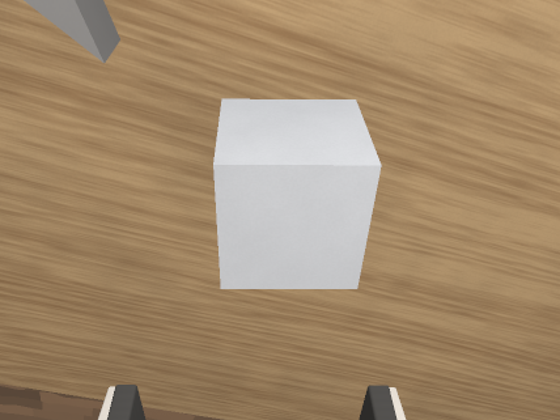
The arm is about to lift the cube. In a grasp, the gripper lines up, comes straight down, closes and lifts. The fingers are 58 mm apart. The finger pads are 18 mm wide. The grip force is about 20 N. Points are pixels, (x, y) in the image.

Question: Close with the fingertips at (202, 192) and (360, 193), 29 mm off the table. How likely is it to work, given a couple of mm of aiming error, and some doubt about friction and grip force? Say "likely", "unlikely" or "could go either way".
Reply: could go either way
